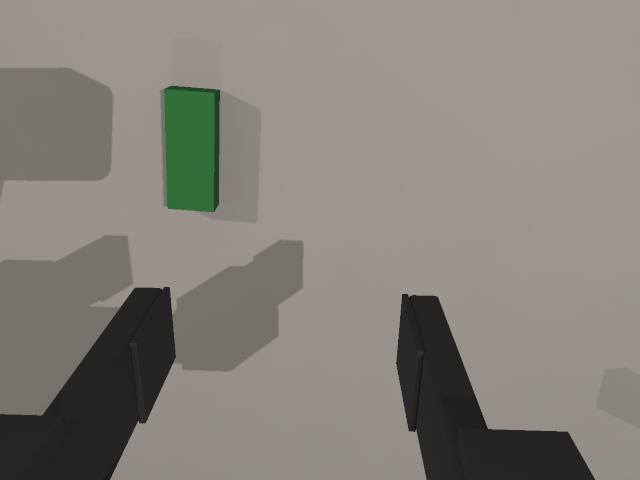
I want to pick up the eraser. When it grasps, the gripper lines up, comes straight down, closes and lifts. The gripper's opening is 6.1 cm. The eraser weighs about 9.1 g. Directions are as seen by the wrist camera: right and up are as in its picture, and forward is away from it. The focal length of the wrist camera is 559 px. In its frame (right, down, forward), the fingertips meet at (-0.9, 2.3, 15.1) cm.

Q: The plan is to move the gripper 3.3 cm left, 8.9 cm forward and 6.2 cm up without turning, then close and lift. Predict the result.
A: It's held firmly, and lifts cleanly.
